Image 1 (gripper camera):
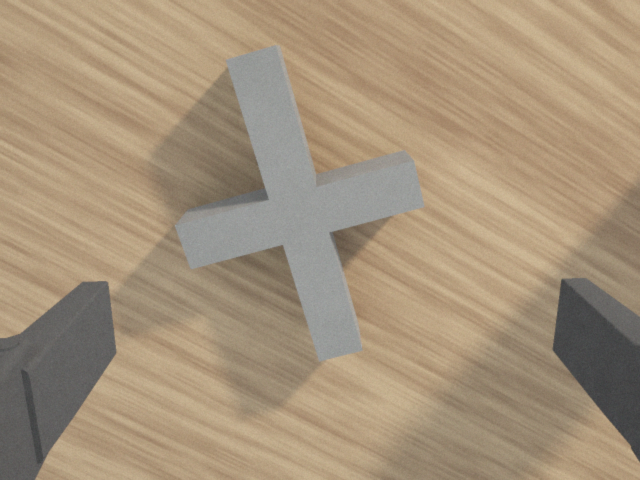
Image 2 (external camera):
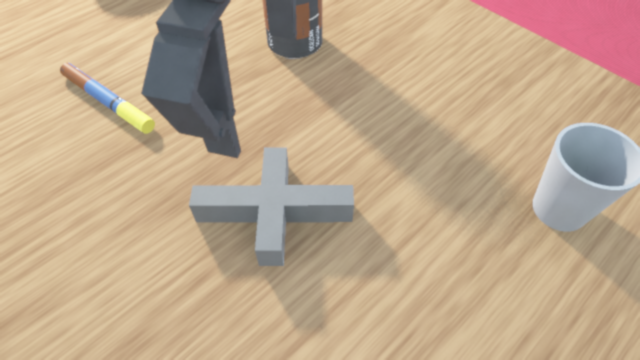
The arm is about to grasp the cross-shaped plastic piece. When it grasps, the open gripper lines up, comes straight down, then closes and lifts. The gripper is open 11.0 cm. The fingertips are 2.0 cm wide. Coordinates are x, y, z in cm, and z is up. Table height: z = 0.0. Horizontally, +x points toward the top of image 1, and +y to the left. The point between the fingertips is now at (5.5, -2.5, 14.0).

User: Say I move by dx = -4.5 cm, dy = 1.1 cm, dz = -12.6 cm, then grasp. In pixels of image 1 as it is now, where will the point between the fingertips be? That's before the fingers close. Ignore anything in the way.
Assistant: (303, 292)

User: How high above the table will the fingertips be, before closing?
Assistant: 1.4 cm

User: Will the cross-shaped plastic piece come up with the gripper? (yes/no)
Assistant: yes

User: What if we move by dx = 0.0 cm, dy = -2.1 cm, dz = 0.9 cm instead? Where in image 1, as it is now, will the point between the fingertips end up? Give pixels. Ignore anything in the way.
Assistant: (425, 333)

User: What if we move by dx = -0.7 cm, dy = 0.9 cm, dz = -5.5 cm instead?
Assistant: (303, 268)

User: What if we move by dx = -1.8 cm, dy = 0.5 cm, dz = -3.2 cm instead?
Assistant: (316, 326)

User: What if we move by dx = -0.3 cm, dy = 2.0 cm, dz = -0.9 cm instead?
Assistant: (258, 312)
